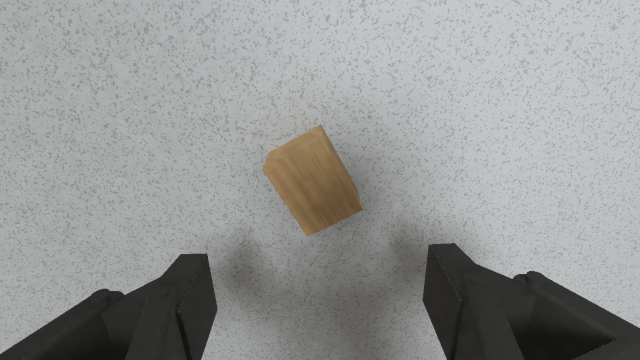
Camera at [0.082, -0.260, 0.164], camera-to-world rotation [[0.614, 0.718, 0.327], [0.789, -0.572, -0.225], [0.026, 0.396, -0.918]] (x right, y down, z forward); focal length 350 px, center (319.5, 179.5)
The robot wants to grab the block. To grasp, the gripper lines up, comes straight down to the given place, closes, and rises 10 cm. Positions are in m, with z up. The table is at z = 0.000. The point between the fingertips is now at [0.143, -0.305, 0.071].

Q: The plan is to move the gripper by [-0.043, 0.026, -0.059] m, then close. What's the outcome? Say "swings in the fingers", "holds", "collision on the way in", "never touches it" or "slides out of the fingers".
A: never touches it
